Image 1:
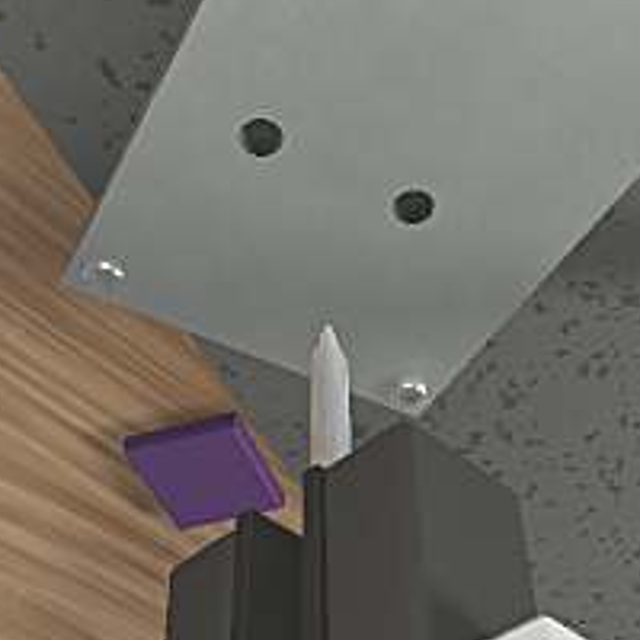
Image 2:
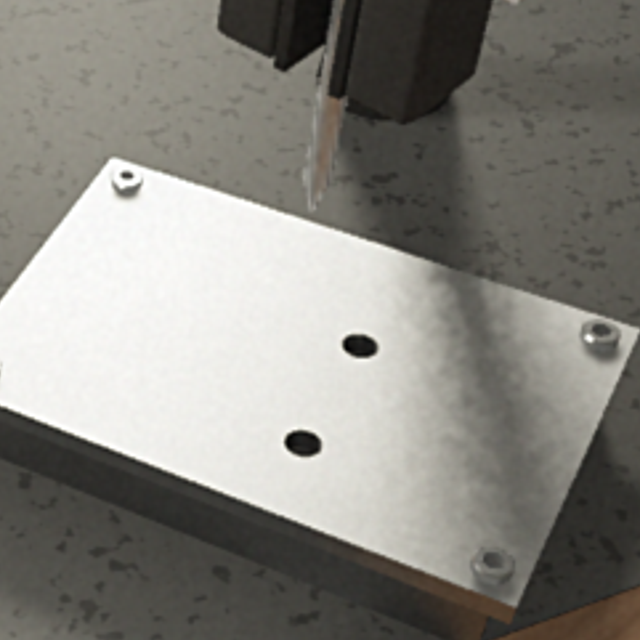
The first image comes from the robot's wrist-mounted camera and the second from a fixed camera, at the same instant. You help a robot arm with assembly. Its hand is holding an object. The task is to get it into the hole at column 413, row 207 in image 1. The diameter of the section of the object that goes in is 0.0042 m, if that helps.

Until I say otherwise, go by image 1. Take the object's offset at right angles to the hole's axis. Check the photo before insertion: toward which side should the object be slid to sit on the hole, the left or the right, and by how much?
The right, 12.4 mm

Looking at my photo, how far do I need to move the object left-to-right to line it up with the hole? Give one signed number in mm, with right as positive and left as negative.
+12.4 mm

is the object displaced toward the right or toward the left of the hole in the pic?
toward the left

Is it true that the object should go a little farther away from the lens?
Yes
